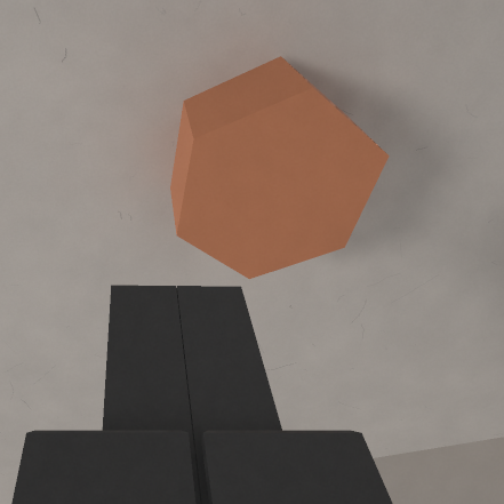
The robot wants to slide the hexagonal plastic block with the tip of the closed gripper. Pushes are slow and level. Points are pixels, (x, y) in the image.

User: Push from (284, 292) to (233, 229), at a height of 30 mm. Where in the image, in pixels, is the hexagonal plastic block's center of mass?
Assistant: (264, 174)

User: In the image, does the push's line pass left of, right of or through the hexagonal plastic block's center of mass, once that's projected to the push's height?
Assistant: Left of it

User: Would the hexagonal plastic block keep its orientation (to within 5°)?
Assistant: No
